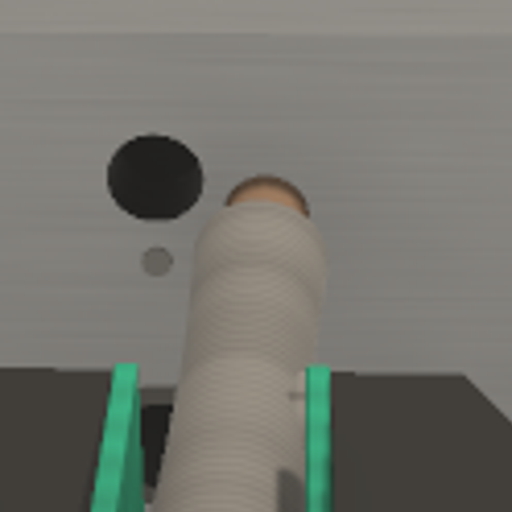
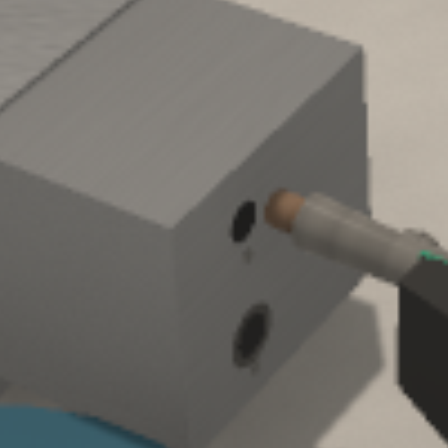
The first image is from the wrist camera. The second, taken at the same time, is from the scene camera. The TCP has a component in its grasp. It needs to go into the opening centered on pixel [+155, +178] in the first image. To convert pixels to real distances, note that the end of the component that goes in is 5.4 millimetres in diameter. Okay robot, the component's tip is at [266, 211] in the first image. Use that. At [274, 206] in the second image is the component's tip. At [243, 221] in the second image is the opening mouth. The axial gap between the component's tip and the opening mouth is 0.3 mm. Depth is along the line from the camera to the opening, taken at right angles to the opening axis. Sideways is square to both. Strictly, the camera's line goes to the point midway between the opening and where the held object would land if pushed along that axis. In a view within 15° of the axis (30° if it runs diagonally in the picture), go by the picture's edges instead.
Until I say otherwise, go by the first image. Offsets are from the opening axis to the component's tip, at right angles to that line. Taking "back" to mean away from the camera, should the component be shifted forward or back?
forward
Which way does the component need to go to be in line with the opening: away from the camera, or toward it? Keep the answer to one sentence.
It needs to go toward the camera.
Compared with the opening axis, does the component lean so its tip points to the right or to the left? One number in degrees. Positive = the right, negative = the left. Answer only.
2
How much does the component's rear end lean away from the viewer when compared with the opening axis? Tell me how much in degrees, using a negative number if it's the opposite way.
0
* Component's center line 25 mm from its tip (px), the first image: [235, 458]
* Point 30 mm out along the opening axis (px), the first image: [101, 482]
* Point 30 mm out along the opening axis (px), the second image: [427, 293]
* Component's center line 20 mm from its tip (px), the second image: [390, 256]
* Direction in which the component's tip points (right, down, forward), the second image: [-0.82, -0.21, 0.53]
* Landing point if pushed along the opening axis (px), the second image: [273, 206]
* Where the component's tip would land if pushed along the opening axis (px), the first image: [266, 209]
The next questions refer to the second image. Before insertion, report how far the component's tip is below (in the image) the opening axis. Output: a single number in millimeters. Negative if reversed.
-3.5
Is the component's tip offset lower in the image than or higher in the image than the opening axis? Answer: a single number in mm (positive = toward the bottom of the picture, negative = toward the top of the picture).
-3.5
